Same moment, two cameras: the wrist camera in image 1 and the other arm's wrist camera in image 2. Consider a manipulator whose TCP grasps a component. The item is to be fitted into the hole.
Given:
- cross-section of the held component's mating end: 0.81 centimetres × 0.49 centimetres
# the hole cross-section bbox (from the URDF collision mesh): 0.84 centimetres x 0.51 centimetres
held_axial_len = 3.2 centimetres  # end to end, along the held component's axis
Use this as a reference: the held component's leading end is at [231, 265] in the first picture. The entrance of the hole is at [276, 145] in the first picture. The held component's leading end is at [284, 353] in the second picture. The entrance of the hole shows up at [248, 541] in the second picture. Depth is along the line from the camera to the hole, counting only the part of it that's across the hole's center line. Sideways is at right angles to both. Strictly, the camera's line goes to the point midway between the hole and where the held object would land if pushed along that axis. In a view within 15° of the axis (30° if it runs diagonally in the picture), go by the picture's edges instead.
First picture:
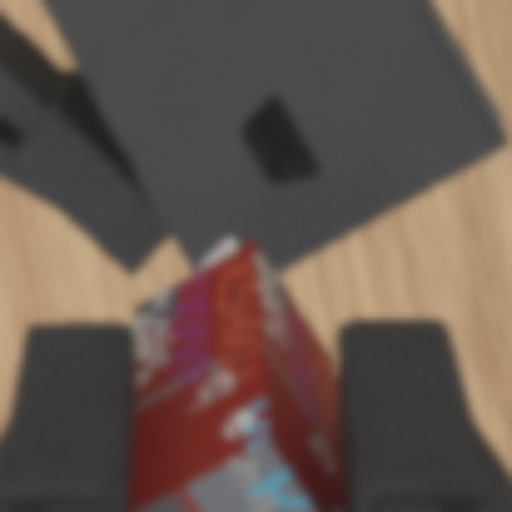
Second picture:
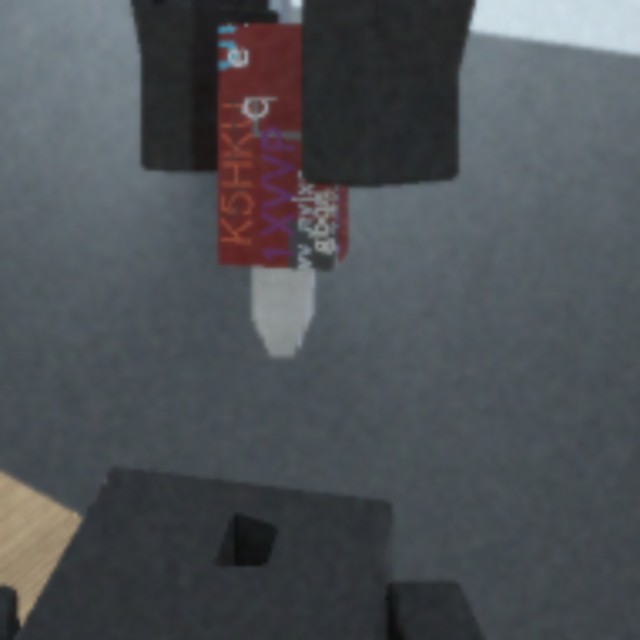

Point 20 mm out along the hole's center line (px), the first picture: [254, 205]
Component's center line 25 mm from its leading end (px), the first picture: [239, 480]
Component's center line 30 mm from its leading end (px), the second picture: [286, 44]
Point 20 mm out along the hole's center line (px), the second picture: [236, 364]
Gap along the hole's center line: 19.9 mm
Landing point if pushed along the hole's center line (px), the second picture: [293, 527]
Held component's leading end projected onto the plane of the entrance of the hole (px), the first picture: [256, 197]
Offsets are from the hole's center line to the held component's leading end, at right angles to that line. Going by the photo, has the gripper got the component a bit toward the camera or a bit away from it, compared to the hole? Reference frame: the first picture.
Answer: A bit away from the camera, 5.2 mm.
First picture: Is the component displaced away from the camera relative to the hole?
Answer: Yes
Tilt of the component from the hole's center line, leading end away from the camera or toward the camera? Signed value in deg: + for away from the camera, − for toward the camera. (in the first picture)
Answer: -10
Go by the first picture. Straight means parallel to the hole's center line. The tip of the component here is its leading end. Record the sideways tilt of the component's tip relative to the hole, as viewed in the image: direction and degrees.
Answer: Left, 12°
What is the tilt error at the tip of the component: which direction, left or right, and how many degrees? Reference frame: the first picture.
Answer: Left, 12°
